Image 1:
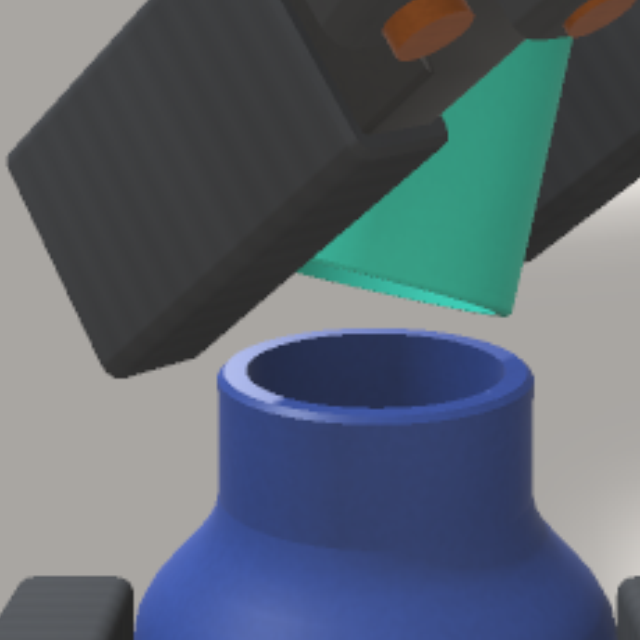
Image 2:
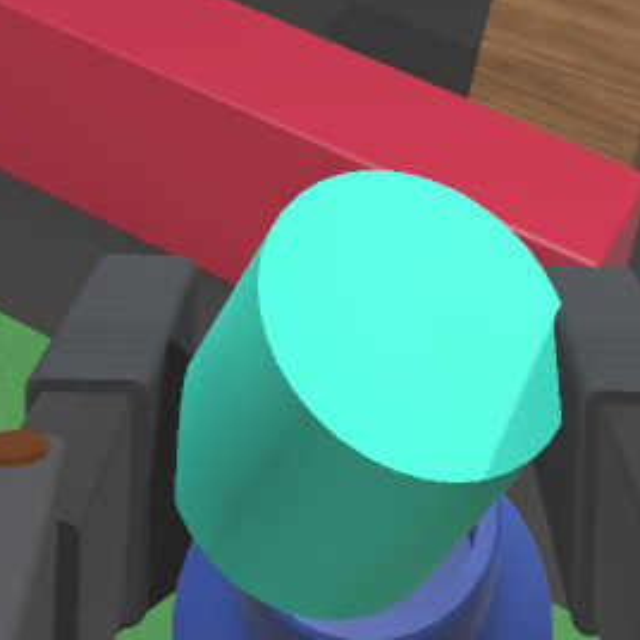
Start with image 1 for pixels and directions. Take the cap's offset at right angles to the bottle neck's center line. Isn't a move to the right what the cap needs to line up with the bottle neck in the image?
Yes
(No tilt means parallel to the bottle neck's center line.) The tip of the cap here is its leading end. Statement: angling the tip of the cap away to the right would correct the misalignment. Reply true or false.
true
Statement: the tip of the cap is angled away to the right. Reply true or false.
false
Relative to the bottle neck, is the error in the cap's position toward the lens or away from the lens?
Toward the lens
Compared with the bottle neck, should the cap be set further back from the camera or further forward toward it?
Further back
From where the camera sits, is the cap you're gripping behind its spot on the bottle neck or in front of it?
In front
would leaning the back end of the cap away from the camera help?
no
